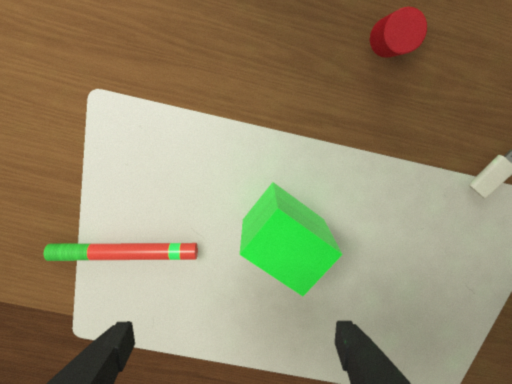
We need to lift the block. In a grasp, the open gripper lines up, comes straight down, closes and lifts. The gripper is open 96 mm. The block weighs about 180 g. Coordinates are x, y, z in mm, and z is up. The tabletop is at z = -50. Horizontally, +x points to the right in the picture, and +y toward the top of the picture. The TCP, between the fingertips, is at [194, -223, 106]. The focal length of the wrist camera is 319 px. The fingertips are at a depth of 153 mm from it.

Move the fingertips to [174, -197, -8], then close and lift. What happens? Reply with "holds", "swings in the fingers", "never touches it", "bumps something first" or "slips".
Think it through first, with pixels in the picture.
Open fingertips: [156, 202] and [277, 201]
Their height above the table: 42 mm
Way in: a finger hits the block at [281, 222].
Answer: bumps something first

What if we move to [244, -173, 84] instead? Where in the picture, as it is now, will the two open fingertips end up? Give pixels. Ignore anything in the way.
[238, 218] and [432, 217]

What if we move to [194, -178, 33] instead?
[166, 195] and [313, 195]

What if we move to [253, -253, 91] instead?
[257, 357] and [430, 356]

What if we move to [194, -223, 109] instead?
[131, 337] and [336, 337]

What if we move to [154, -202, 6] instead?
[124, 214] and [251, 214]

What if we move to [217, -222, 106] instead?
[181, 331] and [382, 331]

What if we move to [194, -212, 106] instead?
[131, 314] and [336, 313]
